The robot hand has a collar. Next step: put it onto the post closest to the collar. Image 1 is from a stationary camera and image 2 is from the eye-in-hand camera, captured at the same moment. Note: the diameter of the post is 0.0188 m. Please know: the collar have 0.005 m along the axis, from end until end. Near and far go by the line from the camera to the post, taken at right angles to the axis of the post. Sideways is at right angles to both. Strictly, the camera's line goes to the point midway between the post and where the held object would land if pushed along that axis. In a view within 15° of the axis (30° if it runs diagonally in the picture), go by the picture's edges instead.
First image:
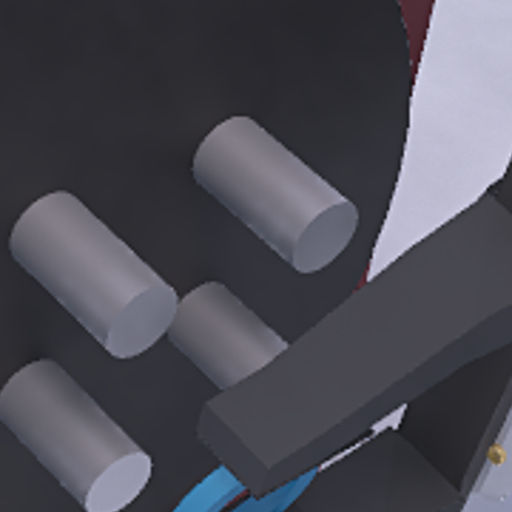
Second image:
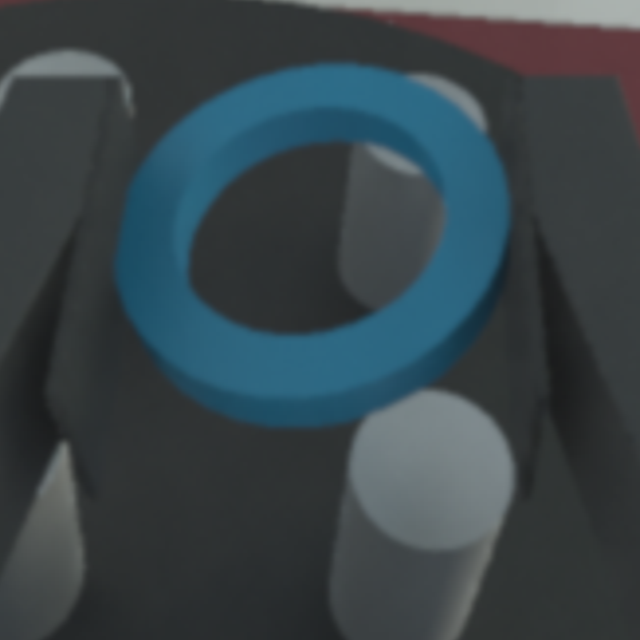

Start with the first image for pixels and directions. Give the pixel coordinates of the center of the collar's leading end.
(233, 488)
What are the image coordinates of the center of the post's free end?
(142, 322)
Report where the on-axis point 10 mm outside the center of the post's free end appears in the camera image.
(172, 350)
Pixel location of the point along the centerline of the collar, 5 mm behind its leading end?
(247, 507)
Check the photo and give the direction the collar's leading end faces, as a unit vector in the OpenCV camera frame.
[-0.55, -0.75, 0.37]
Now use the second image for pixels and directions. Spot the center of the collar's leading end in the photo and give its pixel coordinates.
(318, 245)
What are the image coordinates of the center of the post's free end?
(432, 466)
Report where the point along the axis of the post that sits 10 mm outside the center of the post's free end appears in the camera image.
(443, 424)
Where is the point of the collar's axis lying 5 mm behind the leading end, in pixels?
(310, 214)
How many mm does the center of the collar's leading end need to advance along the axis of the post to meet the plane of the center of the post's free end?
37.3 mm
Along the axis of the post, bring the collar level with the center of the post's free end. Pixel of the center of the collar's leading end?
(298, 435)
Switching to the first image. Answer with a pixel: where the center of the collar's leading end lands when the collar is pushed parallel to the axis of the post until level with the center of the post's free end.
(123, 379)
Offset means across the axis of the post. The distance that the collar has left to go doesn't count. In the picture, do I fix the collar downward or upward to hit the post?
Fix it upward in the picture.
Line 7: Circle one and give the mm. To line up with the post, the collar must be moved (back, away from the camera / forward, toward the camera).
Forward, toward the camera, 10.9 mm
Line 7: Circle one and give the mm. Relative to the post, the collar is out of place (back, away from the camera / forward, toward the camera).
Back, away from the camera, 10.9 mm
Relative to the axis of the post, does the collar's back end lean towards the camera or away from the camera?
Away
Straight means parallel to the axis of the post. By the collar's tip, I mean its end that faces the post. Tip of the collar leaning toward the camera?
Yes
